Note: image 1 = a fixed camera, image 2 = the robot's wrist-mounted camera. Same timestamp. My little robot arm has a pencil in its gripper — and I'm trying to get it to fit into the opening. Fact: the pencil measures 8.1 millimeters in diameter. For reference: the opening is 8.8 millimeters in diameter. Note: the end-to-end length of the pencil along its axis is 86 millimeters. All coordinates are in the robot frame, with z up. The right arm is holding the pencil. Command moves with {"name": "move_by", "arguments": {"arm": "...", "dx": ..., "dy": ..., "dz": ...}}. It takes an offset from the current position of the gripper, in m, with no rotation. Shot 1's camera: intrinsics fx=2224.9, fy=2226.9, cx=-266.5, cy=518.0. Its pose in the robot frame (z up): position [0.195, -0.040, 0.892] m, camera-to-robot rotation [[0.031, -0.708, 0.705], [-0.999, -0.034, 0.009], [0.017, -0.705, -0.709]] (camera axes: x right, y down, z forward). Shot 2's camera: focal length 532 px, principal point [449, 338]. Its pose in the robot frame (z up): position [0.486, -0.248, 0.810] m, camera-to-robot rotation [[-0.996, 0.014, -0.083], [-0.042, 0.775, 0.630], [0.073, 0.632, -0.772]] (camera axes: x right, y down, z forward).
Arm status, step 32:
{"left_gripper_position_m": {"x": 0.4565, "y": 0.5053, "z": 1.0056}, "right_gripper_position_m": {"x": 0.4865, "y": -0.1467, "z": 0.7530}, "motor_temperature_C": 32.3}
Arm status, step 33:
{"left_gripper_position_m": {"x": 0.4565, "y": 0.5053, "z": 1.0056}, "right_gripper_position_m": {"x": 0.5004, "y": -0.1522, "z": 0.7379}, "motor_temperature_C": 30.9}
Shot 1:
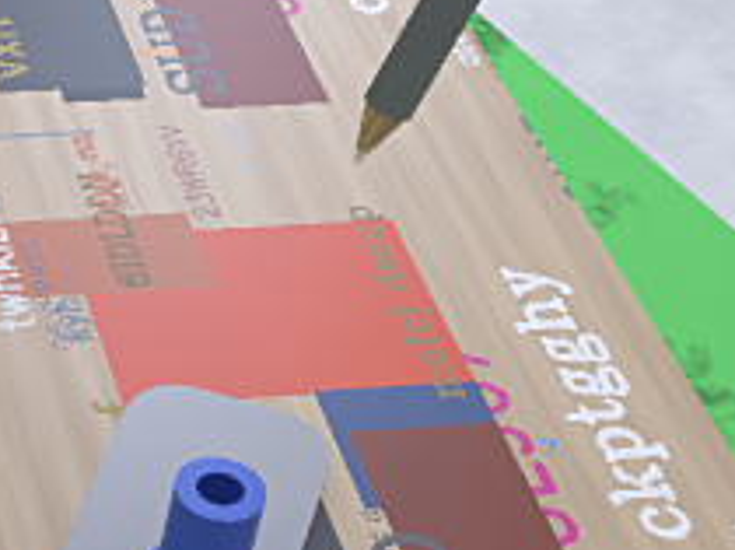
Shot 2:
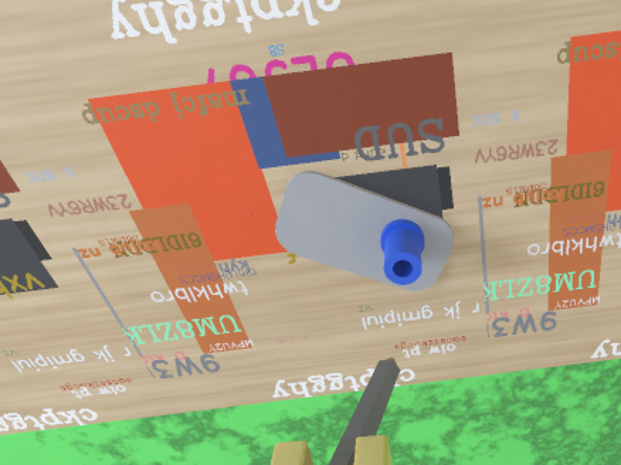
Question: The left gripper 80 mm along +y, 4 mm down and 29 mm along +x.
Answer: {"name": "move_by", "arguments": {"arm": "left", "dx": 0.0290, "dy": 0.0800, "dz": -0.0040}}
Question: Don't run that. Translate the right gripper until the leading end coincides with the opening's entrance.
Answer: {"name": "move_by", "arguments": {"arm": "right", "dx": -0.0035, "dy": 0.0099, "dz": -0.0701}}
